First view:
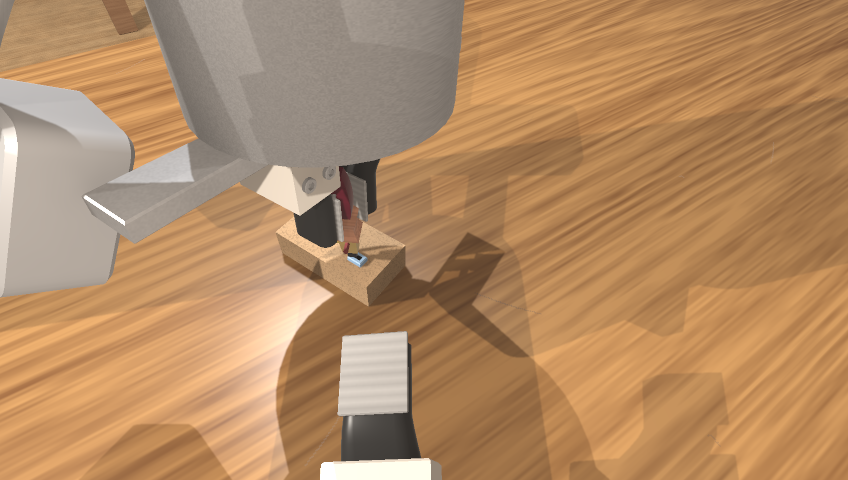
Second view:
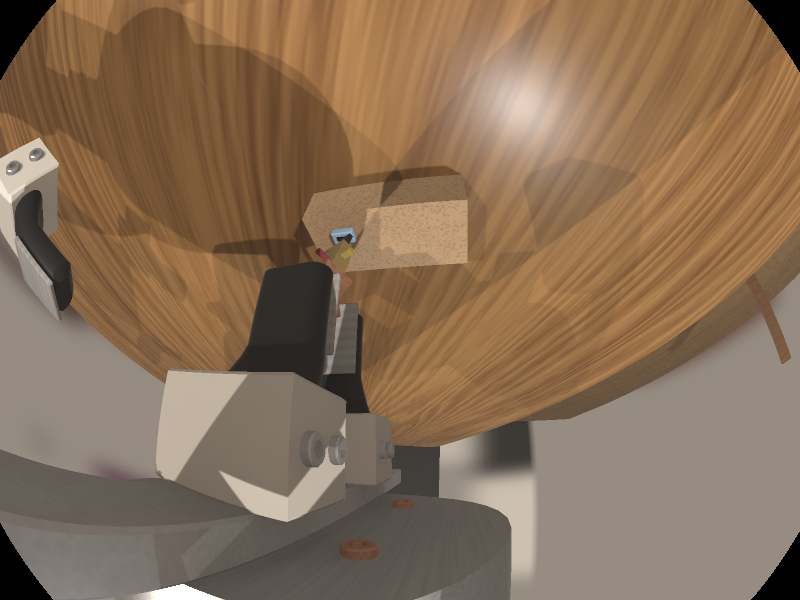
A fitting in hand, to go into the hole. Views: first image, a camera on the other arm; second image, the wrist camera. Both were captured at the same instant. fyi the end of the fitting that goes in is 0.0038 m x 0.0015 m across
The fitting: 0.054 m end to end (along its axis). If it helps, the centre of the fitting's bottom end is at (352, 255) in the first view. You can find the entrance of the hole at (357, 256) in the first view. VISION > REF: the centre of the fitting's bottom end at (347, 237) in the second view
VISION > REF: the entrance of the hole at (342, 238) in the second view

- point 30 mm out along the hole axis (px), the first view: (350, 205)
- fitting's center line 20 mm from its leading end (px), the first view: (346, 229)
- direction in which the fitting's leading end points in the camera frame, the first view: [-0.01, 0.52, 0.86]
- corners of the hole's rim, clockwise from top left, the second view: (336, 237), (348, 236), (349, 240), (337, 241)
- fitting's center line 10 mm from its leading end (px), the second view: (337, 257)
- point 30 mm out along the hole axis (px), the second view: (322, 321)
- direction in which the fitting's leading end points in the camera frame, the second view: [0.14, -0.74, 0.66]
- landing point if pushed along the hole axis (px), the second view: (347, 236)
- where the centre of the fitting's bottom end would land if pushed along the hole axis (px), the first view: (352, 255)
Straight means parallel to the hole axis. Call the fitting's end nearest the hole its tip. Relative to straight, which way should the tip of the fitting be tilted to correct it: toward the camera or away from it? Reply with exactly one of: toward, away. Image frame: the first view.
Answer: toward
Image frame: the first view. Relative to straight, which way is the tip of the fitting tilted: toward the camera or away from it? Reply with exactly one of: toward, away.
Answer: away
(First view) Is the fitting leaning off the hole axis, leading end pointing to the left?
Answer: no
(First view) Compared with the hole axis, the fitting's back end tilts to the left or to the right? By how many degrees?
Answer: left, 3 degrees
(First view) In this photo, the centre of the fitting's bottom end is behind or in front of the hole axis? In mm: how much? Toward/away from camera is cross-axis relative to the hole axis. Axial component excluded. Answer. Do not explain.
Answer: behind, 1 mm
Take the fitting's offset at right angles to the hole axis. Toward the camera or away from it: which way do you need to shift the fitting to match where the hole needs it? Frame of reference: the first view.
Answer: Toward
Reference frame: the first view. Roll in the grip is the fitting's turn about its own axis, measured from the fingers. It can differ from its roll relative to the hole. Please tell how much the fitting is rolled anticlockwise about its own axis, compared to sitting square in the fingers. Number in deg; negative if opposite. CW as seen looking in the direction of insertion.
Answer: 29
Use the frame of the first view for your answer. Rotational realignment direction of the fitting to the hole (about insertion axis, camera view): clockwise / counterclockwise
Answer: clockwise
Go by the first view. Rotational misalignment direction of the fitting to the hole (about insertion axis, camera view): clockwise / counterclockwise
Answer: counterclockwise
